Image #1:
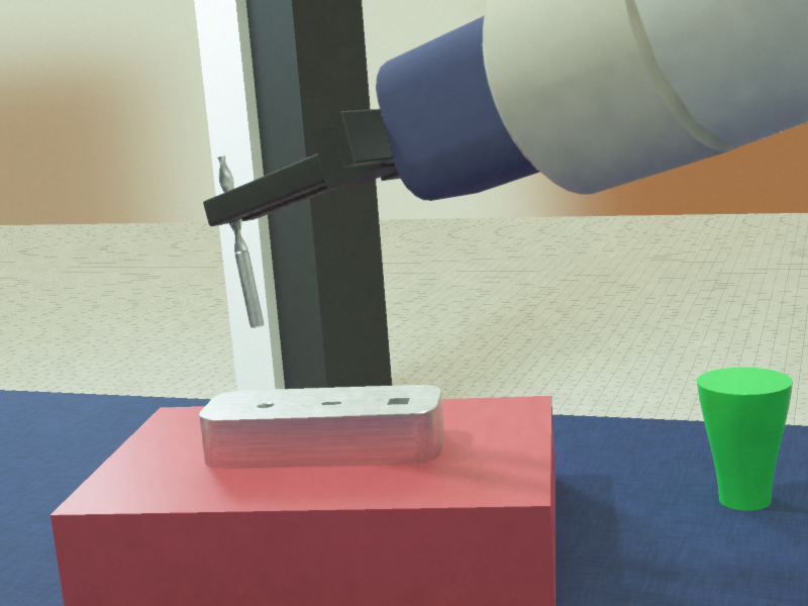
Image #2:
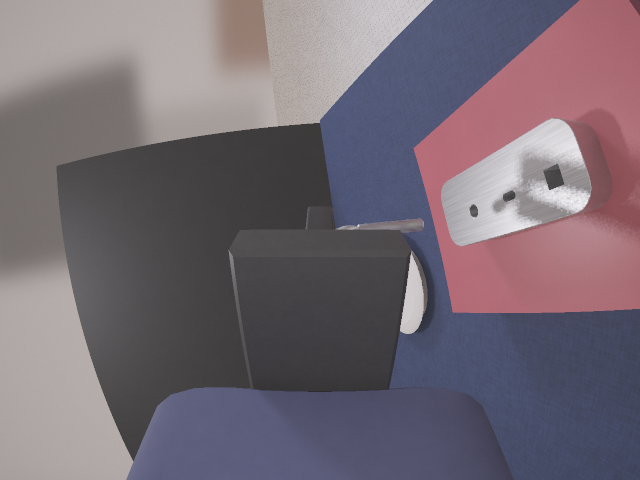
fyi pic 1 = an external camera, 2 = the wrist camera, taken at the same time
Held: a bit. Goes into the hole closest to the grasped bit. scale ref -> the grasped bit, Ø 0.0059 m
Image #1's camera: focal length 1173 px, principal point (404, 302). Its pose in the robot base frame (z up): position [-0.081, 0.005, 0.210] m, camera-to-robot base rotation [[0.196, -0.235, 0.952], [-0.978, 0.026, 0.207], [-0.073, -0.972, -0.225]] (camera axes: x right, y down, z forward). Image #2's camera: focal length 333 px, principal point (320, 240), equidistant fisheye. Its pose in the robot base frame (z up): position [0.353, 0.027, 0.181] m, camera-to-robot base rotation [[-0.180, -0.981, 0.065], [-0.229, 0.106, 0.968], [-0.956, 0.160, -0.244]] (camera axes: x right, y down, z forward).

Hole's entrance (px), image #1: (265, 405)
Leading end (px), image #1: (257, 326)
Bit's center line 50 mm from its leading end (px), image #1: (231, 206)
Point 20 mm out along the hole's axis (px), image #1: (260, 359)
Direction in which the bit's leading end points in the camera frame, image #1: [0.19, 0.97, 0.13]
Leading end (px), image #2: (422, 224)
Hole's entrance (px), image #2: (473, 211)
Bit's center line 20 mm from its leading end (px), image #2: (382, 228)
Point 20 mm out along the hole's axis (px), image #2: (444, 215)
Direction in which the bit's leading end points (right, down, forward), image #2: [0.99, -0.10, 0.11]
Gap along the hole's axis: 34.5 mm
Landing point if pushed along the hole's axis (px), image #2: (475, 215)
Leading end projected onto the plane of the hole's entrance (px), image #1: (265, 407)
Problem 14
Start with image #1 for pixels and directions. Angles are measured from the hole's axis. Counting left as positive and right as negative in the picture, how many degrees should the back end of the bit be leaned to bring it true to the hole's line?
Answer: -6°
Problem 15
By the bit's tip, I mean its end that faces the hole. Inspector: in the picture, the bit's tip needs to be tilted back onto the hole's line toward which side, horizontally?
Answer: Left
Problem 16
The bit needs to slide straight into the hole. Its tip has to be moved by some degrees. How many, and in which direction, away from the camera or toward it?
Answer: 7 degrees, away from the camera.
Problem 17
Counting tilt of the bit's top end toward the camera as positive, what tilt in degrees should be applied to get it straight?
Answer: 7°
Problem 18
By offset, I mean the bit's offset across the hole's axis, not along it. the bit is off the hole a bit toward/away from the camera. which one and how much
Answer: toward, 2.6 mm
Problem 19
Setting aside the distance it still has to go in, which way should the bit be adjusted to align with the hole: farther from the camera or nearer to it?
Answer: Farther
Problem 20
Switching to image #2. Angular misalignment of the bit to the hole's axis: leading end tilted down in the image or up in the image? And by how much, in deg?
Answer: Down, 4°
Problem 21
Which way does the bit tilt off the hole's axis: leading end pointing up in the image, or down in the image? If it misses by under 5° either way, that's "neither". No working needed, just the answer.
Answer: neither
